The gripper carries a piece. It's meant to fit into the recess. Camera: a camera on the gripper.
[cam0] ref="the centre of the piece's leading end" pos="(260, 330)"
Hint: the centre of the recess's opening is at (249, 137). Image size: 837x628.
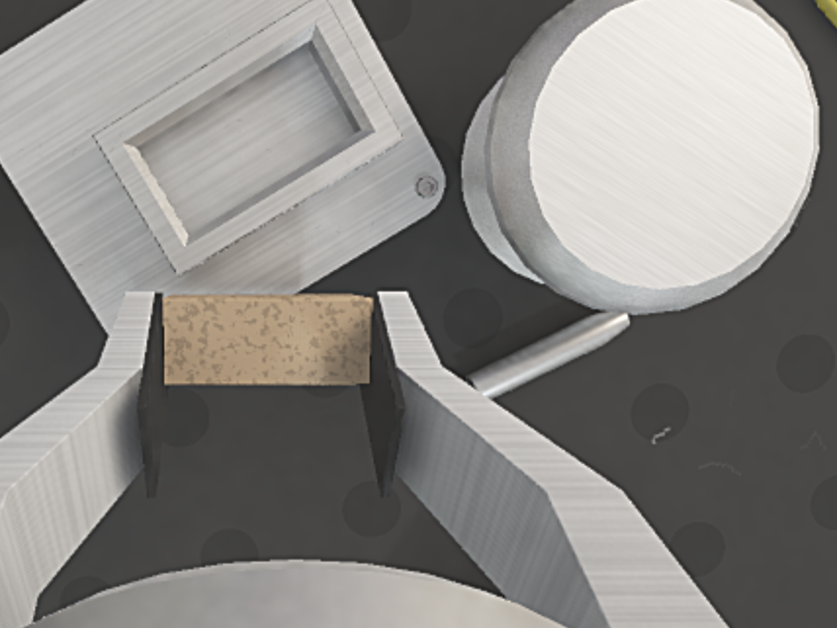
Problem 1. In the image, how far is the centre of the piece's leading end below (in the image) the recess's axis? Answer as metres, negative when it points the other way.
+0.0413
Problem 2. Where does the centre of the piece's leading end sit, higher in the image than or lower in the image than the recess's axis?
Lower
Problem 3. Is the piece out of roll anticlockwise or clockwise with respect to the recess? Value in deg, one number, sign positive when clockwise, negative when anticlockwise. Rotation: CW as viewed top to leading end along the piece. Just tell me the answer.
+31
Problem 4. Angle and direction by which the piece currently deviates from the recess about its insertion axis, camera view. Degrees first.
31° clockwise
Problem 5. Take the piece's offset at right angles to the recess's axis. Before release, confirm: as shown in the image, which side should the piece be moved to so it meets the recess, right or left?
Left
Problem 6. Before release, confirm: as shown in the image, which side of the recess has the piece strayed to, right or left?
Right
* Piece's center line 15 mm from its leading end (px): (264, 336)
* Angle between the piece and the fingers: 32°
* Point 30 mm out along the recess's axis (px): (254, 110)
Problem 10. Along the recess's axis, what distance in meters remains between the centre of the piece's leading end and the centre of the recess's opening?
Unclear from nearly end-on: probably 0.0000 to 0.0170 m. A look from the side would help.
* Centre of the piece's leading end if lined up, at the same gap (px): (250, 133)
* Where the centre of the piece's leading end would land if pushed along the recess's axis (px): (259, 328)
